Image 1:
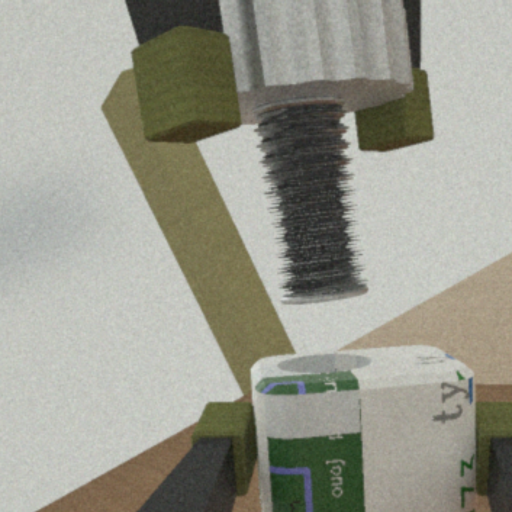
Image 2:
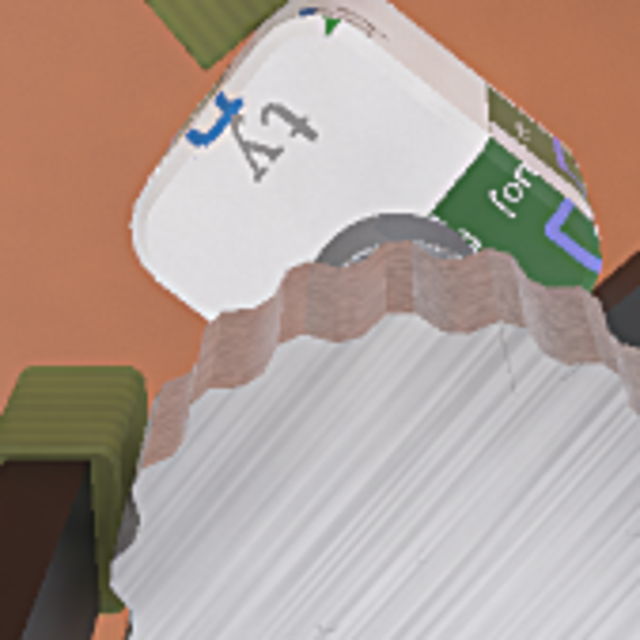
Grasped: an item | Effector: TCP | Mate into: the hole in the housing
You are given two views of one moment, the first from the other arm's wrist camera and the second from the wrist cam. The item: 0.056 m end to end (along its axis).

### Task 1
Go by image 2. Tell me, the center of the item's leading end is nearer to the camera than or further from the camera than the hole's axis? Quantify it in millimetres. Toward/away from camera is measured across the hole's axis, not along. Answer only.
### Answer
nearer, 2 mm
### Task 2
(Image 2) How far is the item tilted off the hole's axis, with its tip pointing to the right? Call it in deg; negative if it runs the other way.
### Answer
-3
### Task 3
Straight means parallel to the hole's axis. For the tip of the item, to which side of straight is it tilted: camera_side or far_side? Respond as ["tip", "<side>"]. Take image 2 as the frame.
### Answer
["tip", "camera_side"]
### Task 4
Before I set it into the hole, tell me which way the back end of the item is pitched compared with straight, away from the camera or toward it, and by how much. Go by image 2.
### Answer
Away from the camera by 4°
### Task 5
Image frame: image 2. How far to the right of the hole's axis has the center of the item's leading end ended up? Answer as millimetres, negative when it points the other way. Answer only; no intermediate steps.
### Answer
1
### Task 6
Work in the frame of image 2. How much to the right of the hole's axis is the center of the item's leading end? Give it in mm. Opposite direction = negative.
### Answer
1
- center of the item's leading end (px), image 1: (324, 298)
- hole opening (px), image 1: (325, 362)
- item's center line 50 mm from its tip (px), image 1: (291, 54)
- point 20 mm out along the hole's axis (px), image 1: (320, 272)
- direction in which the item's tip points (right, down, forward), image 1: [0.13, 0.98, 0.18]
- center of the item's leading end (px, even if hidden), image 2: (406, 327)
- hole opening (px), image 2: (397, 305)
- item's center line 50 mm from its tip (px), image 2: (418, 563)
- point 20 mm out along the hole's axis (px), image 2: (393, 363)
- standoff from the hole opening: 15 mm
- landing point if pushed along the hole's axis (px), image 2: (409, 286)
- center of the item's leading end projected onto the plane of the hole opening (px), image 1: (328, 364)
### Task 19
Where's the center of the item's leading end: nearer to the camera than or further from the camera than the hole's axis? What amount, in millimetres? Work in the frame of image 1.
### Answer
nearer, 2 mm
